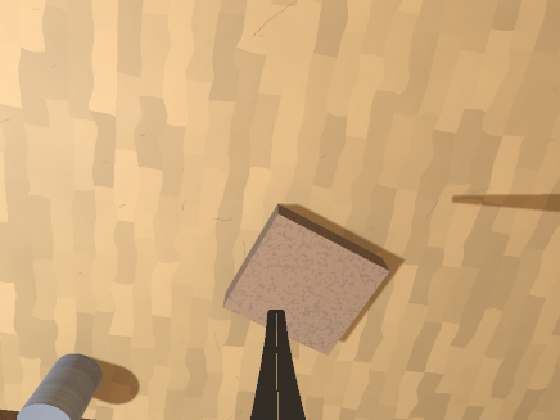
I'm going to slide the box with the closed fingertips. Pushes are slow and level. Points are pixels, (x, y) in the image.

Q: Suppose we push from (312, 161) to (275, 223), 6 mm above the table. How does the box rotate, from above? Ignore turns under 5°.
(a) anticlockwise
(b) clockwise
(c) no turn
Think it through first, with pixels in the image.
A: In the image, it goes mostly down.
The center of mass is at (303, 282).
The push's line passes left of the center of mass.
Pushing down, left of the center of mass, turns it counterclockwise.
Answer: a
